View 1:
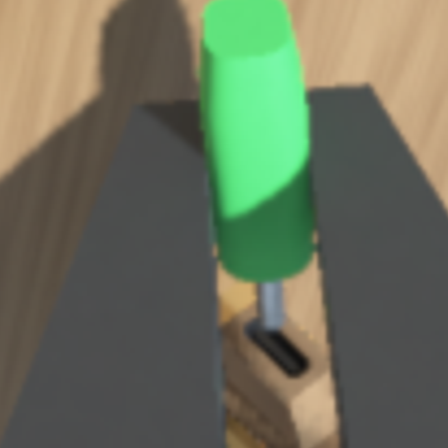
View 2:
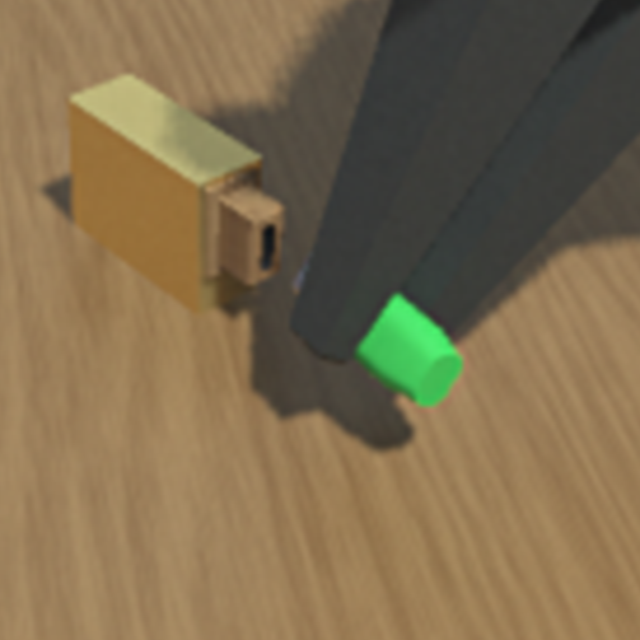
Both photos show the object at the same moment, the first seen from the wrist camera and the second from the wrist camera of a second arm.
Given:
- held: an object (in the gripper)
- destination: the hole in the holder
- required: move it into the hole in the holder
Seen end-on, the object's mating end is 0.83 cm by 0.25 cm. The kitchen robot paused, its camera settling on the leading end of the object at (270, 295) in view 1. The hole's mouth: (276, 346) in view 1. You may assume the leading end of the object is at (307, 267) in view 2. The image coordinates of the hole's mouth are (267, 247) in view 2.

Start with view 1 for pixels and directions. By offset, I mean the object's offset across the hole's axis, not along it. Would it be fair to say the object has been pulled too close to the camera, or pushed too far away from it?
pulled
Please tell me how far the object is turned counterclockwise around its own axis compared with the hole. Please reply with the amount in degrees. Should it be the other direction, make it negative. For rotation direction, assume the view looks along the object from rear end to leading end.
-33.7
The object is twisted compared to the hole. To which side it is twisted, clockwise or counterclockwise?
Clockwise
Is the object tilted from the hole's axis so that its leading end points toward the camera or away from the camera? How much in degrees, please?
toward, 3.2 degrees
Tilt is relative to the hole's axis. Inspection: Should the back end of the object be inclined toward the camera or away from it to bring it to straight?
The back end should be inclined 3.2° toward the camera.
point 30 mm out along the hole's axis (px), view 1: (219, 128)
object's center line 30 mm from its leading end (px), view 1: (247, 36)
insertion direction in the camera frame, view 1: [0.16, 0.75, 0.64]
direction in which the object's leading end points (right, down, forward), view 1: [0.06, 0.81, 0.59]
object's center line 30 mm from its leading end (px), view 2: (433, 375)
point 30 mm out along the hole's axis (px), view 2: (406, 342)
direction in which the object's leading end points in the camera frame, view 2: [-0.53, -0.54, 0.65]
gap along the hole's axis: 0.90 cm
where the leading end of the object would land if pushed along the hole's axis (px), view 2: (267, 240)
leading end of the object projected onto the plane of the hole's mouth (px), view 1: (285, 355)
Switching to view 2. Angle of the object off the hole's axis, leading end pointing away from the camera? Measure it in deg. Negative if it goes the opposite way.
5.0
